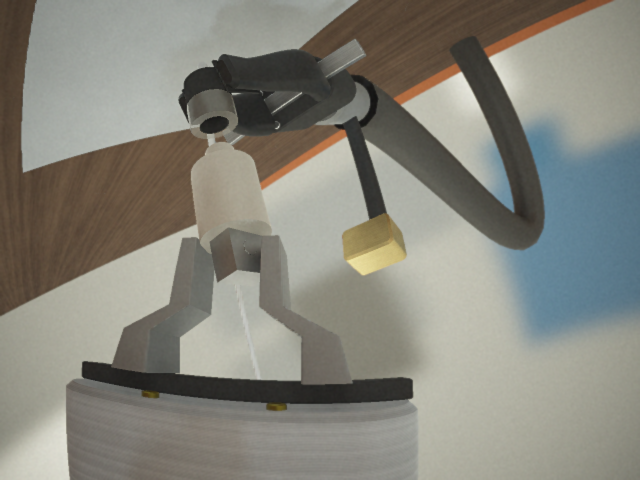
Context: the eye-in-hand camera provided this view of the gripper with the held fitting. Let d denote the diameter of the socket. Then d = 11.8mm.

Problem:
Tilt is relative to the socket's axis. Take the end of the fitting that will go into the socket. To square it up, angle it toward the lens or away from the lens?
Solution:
Toward the lens
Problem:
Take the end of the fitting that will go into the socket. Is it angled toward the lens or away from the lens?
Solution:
Away from the lens
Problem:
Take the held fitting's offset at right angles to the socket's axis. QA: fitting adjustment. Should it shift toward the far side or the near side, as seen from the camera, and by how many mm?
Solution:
Far side, 1.6 mm
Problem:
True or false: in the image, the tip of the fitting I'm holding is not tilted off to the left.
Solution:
True
